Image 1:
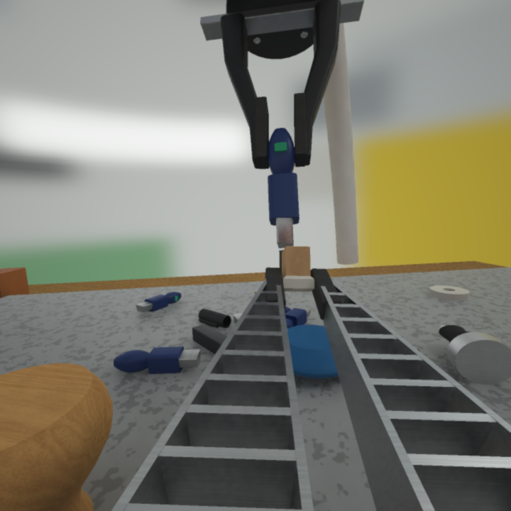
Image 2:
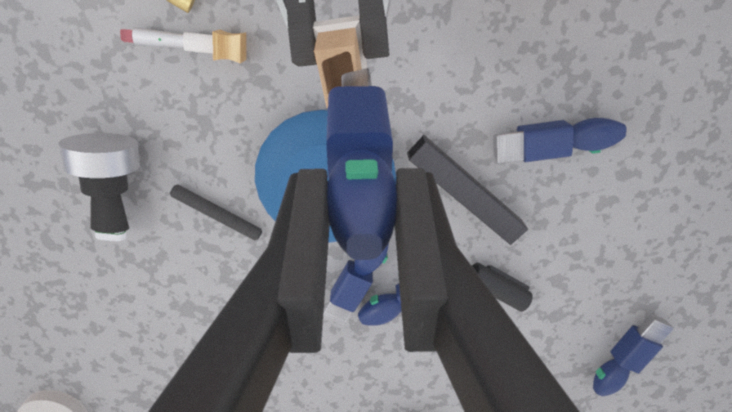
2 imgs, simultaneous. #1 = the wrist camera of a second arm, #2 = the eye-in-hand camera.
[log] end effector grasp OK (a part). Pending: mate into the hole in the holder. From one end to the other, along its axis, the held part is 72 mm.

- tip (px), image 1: [285, 245]
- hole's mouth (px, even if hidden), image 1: [295, 249]
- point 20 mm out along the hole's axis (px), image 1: [294, 215]
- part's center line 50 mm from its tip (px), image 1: [281, 165]
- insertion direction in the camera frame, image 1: [-0.01, 0.99, -0.14]
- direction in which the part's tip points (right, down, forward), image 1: [0.03, 0.99, -0.13]
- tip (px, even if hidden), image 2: [356, 91]
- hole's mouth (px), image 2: [339, 78]
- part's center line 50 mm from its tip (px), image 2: [361, 184]
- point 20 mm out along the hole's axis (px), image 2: [336, 109]
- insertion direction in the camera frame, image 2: [0.00, -0.66, 0.75]
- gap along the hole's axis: 2.6 mm
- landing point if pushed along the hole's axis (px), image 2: [356, 87]
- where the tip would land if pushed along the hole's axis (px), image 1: [285, 250]
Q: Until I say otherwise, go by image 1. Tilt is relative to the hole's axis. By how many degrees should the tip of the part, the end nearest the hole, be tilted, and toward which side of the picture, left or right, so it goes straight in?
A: 2° to the left
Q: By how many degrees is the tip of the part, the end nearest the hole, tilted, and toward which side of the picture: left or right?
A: 2° to the right
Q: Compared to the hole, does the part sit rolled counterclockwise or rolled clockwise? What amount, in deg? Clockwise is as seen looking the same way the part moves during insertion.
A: clockwise, 8°
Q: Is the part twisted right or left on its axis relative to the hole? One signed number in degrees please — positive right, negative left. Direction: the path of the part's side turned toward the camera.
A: -8
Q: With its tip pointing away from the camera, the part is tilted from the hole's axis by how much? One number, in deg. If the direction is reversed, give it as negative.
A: 1
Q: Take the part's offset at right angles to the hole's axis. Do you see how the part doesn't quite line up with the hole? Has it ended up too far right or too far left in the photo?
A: It's ended up too far left.
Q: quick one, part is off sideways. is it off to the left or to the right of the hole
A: to the left
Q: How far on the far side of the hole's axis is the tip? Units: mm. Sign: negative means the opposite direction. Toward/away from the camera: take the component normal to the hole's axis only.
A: 3.4
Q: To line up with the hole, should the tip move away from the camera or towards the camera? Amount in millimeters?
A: towards, 3.4 mm
